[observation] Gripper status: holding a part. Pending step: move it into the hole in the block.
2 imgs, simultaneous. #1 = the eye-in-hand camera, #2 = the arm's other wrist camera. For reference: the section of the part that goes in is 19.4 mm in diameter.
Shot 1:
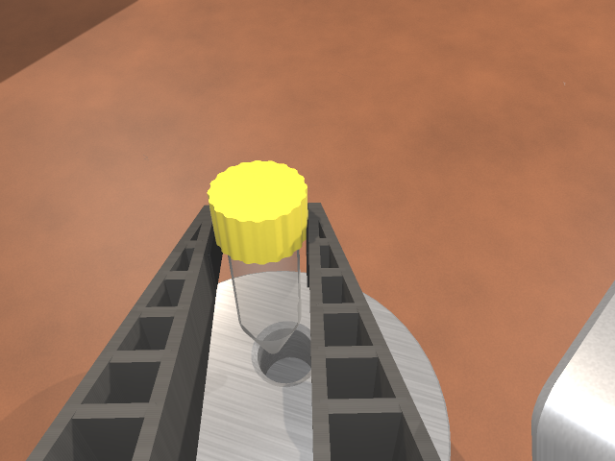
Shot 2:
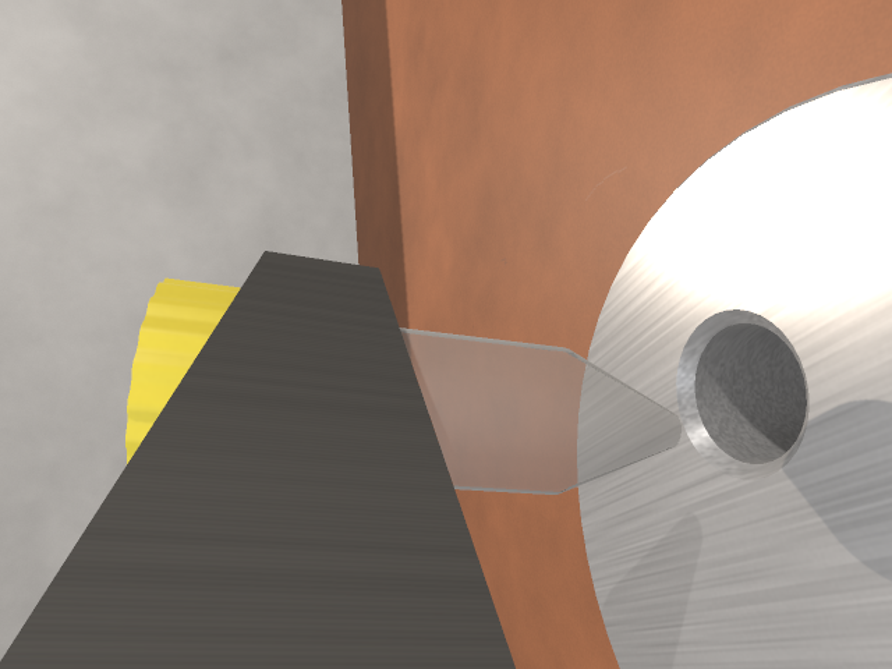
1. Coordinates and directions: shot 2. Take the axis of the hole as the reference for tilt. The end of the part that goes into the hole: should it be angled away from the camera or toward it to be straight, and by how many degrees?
Away from the camera, 6.0°
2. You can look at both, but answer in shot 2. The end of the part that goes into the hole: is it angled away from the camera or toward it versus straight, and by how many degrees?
Toward the camera, 6.0°
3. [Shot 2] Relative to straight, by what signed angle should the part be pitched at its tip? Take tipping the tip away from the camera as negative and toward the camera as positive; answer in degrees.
-6.0°
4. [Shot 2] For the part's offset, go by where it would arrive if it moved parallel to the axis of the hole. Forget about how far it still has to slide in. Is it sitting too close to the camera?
No
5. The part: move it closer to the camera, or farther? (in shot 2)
Closer
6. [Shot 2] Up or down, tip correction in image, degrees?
Up 9.5°
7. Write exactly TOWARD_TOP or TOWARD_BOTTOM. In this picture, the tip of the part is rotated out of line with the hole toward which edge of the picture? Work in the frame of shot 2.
TOWARD_BOTTOM
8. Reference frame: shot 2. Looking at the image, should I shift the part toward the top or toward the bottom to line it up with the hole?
Shift it toward the top of the image.
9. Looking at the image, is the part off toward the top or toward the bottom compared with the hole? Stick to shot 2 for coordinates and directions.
It's off toward the bottom of the image.
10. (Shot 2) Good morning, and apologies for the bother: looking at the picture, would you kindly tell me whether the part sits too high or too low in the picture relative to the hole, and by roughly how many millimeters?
Too low, by 4.2 mm
